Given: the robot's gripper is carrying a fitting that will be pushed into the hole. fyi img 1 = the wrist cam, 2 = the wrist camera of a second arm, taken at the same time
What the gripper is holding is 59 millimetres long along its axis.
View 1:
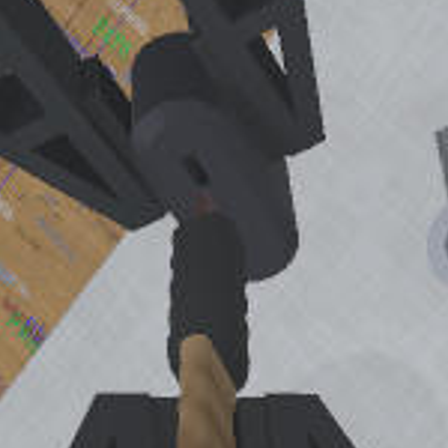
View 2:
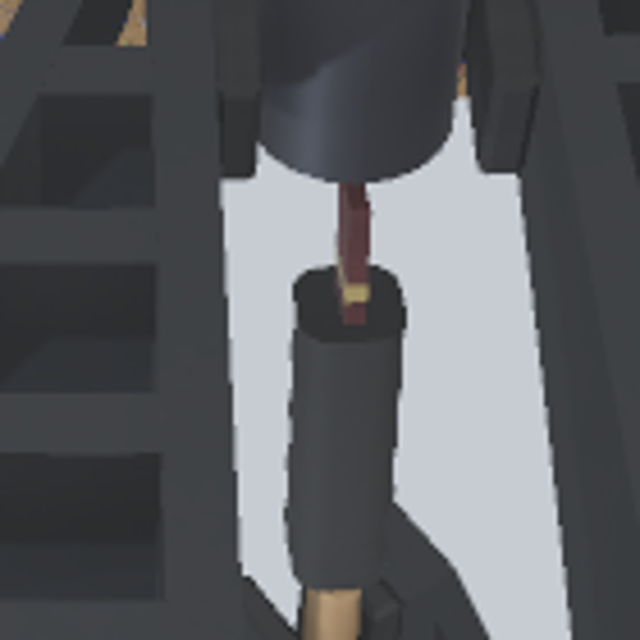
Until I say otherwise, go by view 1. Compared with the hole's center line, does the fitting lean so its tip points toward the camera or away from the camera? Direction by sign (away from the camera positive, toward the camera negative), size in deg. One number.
7.6
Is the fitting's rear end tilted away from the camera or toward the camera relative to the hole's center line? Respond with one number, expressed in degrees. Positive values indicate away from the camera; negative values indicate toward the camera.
-7.6
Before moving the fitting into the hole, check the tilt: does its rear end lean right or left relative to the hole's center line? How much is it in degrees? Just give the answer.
Left, 2.3°
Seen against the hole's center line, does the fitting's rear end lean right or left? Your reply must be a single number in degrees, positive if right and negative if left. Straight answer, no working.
-2.3
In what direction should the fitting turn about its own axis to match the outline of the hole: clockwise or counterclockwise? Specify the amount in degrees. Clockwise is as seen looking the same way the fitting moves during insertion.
Counterclockwise, 3.6°
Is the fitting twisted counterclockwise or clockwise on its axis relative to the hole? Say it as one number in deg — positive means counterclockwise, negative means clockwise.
-3.6
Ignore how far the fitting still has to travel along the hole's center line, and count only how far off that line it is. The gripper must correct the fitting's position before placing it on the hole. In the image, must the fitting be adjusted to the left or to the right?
To the left
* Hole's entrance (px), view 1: (196, 171)
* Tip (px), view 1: (209, 205)
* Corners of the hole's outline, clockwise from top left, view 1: (180, 160), (193, 154), (211, 182), (199, 187)
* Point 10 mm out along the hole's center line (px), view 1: (200, 227)
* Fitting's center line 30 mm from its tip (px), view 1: (208, 371)
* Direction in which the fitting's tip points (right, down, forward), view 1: [0.09, -0.39, 0.91]
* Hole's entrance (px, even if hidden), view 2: (343, 98)
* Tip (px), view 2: (355, 188)
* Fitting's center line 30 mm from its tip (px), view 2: (335, 556)
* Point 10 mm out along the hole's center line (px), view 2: (332, 224)
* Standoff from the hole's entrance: 7.1 mm
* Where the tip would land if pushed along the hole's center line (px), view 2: (364, 98)
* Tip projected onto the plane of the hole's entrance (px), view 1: (205, 166)
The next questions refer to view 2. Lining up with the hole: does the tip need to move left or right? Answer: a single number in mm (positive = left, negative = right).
1.1
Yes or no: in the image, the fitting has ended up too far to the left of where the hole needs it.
No
